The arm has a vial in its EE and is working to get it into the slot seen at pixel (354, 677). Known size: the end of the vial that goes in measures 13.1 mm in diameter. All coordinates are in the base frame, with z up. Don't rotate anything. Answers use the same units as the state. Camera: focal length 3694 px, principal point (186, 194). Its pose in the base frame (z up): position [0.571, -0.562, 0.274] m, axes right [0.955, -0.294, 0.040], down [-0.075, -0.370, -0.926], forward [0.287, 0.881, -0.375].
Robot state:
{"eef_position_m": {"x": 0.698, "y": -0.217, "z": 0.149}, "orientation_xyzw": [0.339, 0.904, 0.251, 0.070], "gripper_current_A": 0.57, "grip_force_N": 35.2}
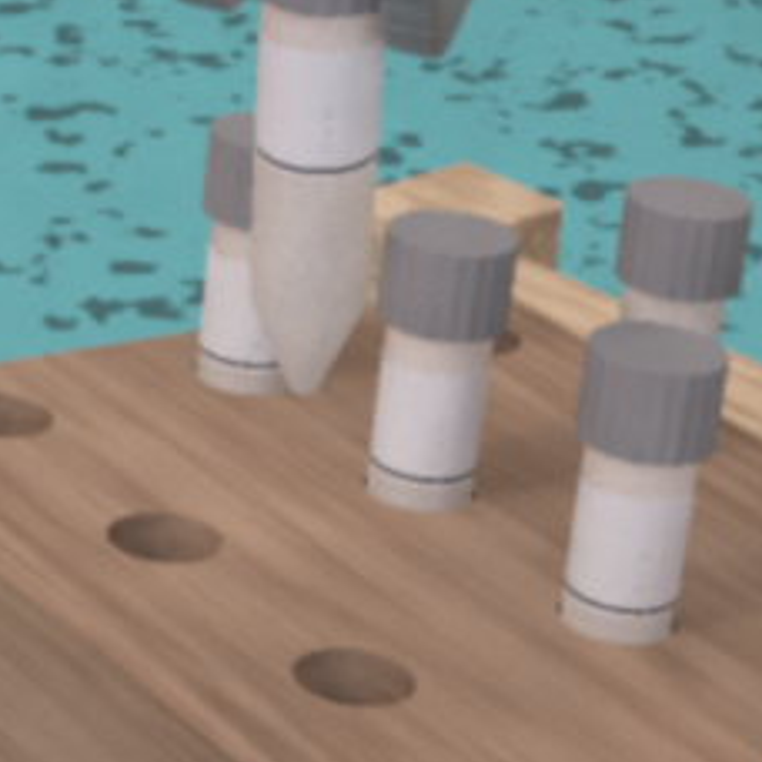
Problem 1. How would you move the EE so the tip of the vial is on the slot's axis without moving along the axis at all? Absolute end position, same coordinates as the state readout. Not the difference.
{"x": 0.703, "y": -0.230, "z": 0.149}

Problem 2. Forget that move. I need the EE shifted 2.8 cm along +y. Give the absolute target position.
{"x": 0.698, "y": -0.189, "z": 0.149}

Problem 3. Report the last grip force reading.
35.2 N
